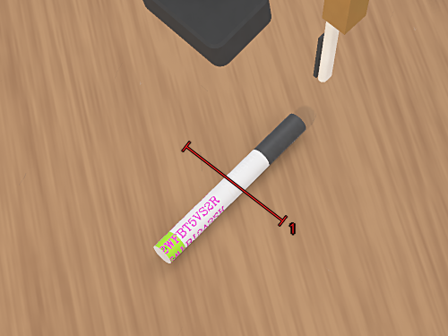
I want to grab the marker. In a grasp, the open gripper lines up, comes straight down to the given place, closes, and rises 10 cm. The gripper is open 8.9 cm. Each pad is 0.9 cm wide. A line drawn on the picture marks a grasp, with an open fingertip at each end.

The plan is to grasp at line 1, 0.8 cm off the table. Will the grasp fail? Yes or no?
No
